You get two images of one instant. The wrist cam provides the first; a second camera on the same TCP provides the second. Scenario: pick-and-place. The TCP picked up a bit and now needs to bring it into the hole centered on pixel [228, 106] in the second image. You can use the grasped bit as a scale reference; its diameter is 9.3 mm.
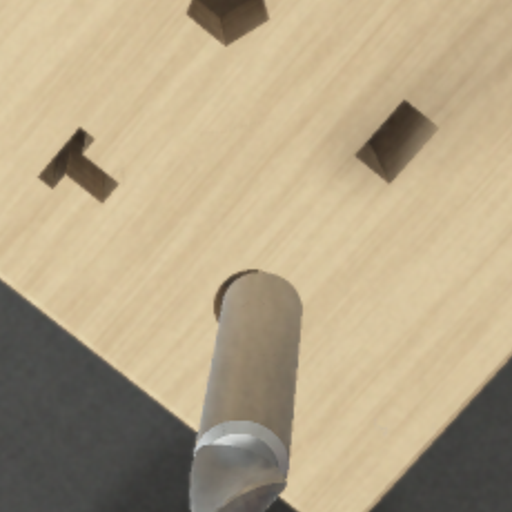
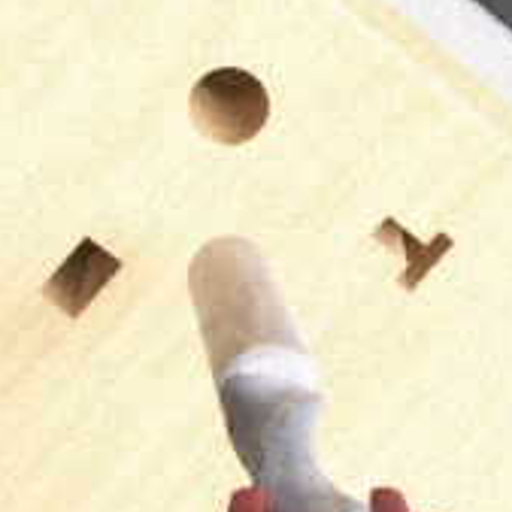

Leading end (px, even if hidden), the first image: [262, 305]
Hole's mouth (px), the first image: [251, 306]
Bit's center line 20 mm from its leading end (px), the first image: [252, 384]
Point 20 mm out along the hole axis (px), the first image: [260, 360]
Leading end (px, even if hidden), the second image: [228, 274]
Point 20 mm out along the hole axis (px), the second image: [226, 159]
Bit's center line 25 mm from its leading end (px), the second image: [254, 350]
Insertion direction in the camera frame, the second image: [0.00, -0.22, 0.98]
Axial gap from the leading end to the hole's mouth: 28.7 mm
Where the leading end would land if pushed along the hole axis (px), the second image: [231, 184]
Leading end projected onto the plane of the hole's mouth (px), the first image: [250, 232]

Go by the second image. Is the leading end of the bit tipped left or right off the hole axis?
Left

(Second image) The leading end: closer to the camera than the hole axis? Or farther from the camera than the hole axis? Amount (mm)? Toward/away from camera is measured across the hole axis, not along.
10.1 mm farther

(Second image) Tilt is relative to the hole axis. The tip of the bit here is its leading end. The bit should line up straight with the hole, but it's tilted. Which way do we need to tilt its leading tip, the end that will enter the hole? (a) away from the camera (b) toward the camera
b

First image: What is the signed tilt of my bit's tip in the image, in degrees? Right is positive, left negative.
7°

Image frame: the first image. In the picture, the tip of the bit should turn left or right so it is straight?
left

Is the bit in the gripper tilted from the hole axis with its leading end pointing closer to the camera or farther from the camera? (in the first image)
Closer

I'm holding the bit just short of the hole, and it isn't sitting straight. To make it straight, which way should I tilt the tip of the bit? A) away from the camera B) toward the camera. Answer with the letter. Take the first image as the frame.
A
